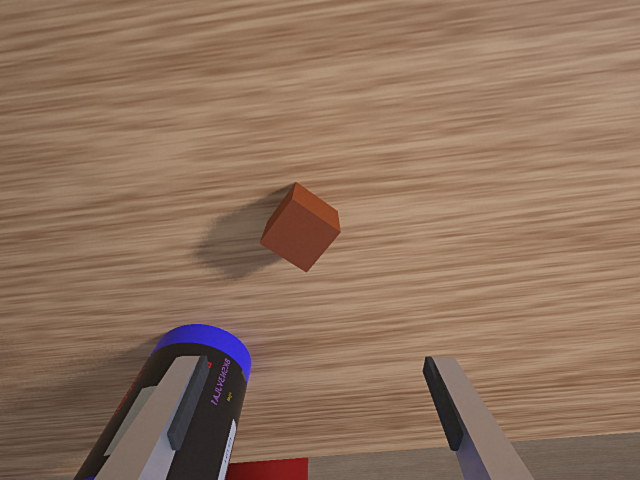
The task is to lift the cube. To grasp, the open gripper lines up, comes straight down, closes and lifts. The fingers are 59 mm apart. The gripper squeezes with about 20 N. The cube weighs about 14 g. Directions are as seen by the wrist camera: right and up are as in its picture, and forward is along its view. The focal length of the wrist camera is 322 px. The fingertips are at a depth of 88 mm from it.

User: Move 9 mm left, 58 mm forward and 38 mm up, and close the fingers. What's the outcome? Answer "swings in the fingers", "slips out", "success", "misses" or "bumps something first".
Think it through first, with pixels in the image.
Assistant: Open fingertips: [233, 230] and [363, 231]
Their height above the table: 16 mm
Way in: clear.
The fingers overlap it by 9 mm from their tips.
Width at the pads: 31 mm
Once gripped, the pads press on it about 10° from head-on.
Weight: about 14 g
Center of mass: [301, 226], 1 mm horizontally from the middle of where it's gripped
The pads can hold that.
Answer: success
